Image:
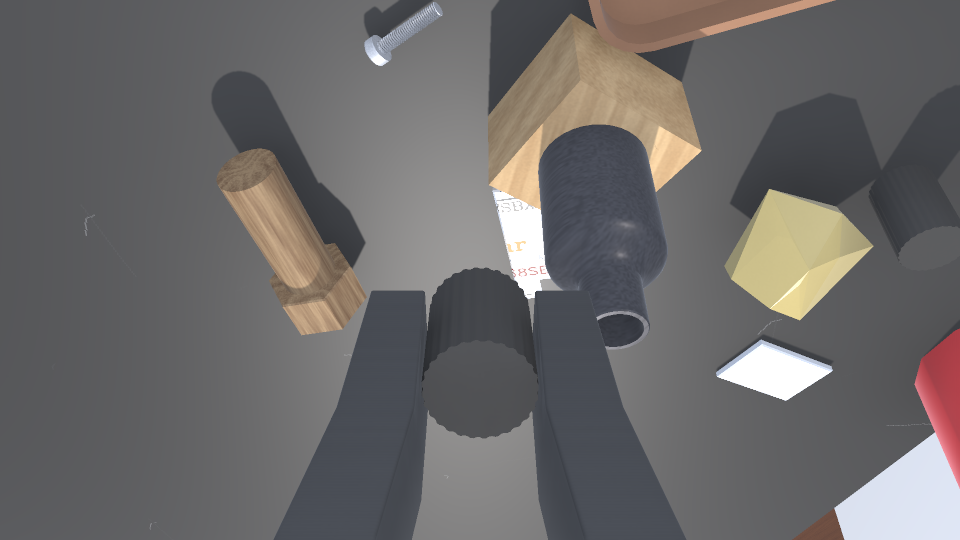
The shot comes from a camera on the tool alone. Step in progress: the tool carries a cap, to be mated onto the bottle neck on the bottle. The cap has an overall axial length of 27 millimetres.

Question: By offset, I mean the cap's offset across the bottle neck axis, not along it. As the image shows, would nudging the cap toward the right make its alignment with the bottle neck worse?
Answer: No
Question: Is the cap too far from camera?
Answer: No
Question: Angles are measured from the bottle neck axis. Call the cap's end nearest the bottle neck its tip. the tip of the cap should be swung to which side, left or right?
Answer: right
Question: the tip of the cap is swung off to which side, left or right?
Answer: left
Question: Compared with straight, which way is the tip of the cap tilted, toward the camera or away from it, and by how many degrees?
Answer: Away from the camera, 22°
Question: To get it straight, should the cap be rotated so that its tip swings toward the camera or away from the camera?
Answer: Toward the camera
